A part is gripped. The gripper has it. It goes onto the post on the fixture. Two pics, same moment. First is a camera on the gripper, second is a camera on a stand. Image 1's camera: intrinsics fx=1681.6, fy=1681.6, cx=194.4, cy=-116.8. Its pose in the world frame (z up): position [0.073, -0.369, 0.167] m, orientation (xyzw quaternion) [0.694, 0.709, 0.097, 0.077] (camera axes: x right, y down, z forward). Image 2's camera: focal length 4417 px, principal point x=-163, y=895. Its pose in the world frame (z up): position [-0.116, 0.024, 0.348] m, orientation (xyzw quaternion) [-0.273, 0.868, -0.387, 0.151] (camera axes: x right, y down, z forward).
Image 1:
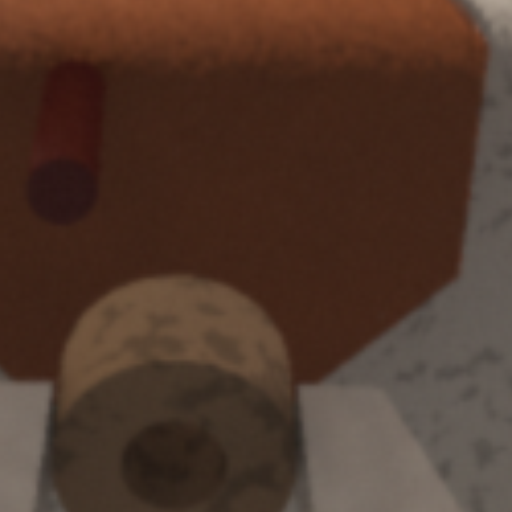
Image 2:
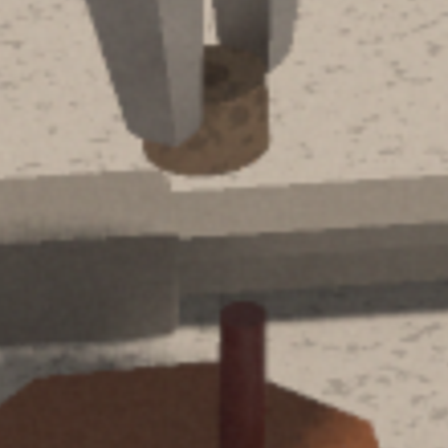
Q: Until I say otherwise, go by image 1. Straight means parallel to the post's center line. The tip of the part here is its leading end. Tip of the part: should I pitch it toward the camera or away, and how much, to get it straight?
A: Away, 5°

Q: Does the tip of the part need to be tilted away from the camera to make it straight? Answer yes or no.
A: yes

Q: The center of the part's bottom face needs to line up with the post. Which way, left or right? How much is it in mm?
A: 9.1 mm left

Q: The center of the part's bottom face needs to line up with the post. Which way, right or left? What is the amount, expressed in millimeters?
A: 9.1 mm left
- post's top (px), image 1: x=62, y=191
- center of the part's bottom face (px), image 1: x=175, y=372
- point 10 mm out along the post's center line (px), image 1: x=55, y=245
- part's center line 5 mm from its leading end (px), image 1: x=174, y=418
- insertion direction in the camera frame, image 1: [-0.03, -0.24, 0.97]
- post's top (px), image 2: x=243, y=314
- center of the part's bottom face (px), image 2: x=206, y=147
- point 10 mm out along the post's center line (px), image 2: x=244, y=246
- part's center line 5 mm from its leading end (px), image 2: x=204, y=110
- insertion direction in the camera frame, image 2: [0.05, 0.75, 0.66]
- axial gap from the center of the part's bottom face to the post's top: 29.2 mm
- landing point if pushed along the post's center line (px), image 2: x=205, y=349
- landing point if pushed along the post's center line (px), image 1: x=170, y=190

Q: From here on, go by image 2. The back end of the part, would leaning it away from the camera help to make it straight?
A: No
